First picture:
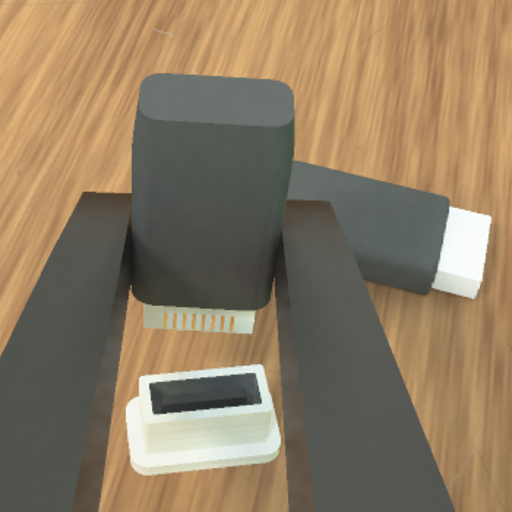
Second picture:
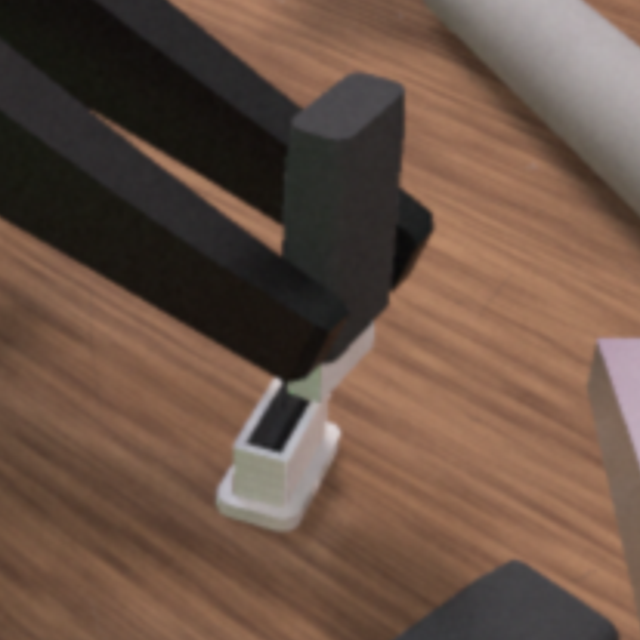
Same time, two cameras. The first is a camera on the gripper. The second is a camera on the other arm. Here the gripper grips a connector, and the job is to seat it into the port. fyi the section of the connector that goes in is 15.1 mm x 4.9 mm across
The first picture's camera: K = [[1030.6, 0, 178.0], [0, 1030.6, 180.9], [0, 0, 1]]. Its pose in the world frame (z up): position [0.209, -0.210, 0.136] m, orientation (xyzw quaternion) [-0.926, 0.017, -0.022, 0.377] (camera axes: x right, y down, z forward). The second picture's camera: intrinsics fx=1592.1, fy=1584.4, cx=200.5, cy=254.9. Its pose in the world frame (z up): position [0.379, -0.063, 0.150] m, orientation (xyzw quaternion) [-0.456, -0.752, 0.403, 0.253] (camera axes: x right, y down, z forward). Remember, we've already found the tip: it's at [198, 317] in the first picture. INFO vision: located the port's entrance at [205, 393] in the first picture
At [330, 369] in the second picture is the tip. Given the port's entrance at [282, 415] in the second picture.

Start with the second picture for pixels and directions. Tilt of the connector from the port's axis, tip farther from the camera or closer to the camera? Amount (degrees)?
1° farther
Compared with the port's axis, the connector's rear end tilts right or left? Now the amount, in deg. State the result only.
0°
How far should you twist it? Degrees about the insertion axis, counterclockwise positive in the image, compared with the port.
+10
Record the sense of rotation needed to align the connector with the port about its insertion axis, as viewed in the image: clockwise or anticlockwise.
anticlockwise
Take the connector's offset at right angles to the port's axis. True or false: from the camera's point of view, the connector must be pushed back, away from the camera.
True
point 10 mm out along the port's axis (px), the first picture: [208, 352]
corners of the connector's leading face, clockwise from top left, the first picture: [145, 300], [252, 307], [252, 335], [142, 328]
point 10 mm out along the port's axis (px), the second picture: [285, 357]
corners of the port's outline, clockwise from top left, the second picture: [283, 379], [318, 388], [281, 453], [244, 443]
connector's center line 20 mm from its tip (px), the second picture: [339, 245]
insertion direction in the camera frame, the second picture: [-0.01, 0.84, 0.55]
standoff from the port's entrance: 9.6 mm
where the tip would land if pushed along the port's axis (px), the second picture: [326, 424]
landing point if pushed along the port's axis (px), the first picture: [195, 357]
